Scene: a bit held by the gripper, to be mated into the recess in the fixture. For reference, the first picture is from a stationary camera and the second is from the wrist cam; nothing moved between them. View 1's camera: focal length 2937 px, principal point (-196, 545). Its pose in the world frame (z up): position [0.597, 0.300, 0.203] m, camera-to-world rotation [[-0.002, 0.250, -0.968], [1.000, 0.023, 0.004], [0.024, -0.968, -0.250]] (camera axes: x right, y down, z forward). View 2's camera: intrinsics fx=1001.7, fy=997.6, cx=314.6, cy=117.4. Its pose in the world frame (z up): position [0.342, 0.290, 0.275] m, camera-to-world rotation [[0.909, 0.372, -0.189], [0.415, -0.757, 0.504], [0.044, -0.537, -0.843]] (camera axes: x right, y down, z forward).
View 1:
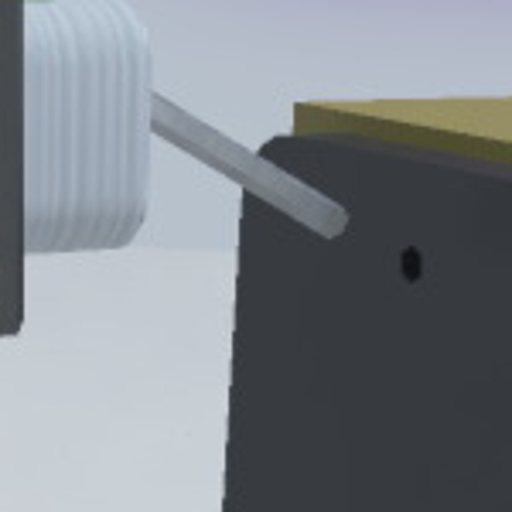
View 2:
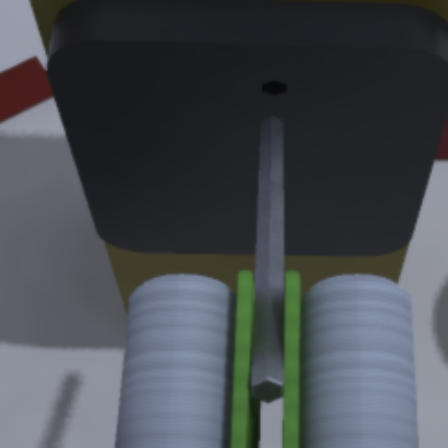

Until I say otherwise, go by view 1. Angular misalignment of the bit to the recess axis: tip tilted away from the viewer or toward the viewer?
Away

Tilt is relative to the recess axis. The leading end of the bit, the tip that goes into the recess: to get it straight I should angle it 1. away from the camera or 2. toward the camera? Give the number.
2

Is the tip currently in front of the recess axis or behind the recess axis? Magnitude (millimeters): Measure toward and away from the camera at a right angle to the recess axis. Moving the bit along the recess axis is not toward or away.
In front, 1 mm

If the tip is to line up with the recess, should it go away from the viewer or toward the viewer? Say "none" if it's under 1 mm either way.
none

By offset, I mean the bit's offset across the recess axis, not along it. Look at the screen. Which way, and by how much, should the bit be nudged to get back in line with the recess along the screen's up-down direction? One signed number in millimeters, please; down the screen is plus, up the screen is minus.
+4 mm

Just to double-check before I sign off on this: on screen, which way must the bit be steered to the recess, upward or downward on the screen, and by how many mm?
Downward, 4 mm
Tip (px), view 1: (338, 224)
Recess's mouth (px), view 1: (411, 264)
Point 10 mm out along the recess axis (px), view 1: (326, 268)
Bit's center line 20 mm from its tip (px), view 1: (188, 133)
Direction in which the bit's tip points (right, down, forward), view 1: [0.79, 0.38, 0.48]
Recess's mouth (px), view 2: (274, 88)
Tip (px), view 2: (272, 125)
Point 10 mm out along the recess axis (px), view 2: (272, 149)
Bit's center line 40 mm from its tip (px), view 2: (268, 333)
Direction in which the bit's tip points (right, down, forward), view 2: [-0.03, -0.50, 0.87]
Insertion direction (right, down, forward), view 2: [0.00, -0.84, 0.54]
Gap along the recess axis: 9 mm
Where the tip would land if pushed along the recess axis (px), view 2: (273, 70)
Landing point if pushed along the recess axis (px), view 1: (413, 221)
